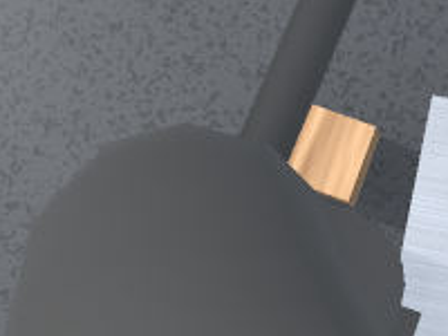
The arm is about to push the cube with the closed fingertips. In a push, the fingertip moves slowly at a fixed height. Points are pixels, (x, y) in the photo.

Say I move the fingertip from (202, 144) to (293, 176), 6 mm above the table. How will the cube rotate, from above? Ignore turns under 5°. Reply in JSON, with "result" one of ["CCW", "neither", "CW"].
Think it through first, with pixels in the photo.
In the photo, it goes mostly right.
The center of mass is at (328, 154).
The push's line passes below the center of mass.
Pushing right, below the center of mass, turns it counterclockwise.
Answer: {"result": "CCW"}
